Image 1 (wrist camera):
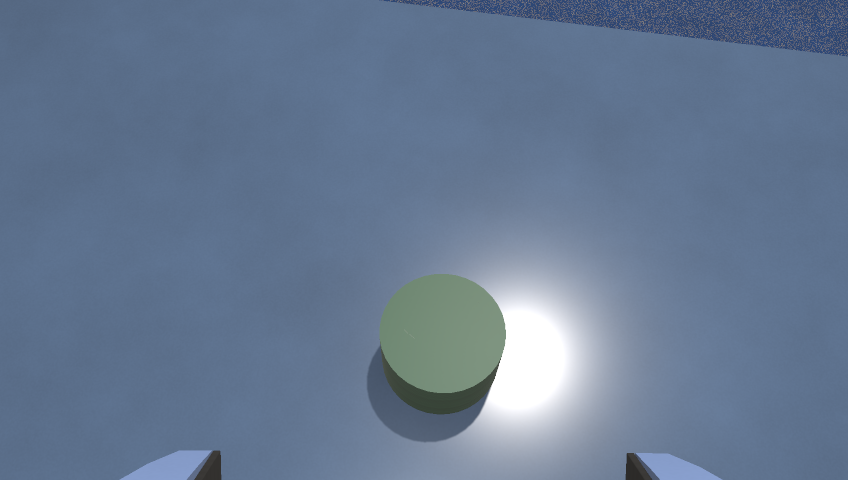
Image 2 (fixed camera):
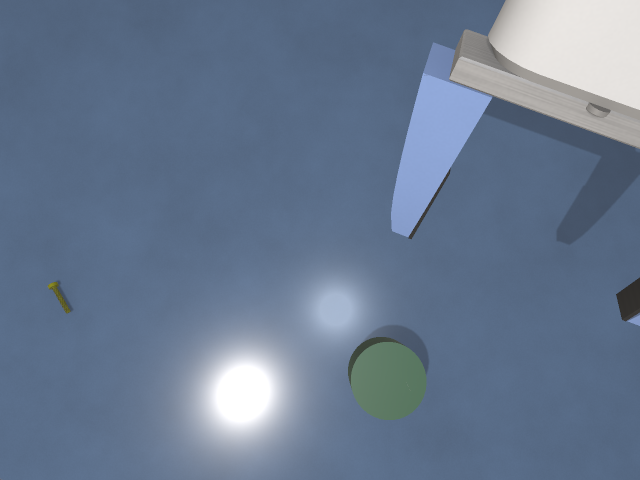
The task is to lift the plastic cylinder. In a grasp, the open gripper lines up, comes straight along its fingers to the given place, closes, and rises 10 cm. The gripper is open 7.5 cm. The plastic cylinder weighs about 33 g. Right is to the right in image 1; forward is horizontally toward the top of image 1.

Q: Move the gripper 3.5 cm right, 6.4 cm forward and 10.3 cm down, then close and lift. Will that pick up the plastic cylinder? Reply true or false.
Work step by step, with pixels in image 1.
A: Open fingertips: (411, 344) and (628, 346)
Their height above the table: 1.6 cm
Way in: a finger hits the plastic cylinder at (410, 373).
Answer: false

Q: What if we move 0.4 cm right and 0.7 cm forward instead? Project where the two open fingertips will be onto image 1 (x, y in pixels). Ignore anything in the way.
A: (247, 441) and (641, 444)

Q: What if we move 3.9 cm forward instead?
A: (244, 288) and (602, 290)

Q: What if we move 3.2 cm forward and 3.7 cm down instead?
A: (271, 372) and (572, 374)
